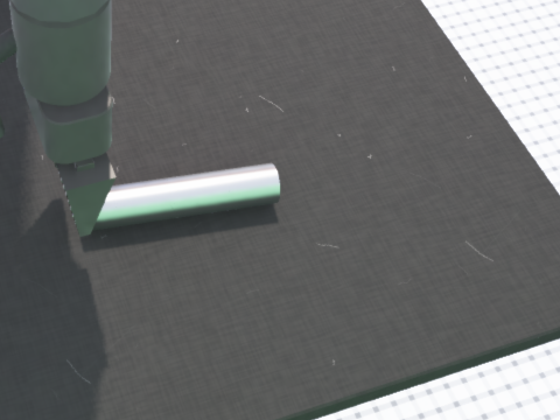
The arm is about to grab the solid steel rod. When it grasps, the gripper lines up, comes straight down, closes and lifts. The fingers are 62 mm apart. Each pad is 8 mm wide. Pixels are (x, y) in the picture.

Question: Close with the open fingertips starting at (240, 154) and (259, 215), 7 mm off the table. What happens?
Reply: It swings in the fingers, since they grip too far from its center of mass.
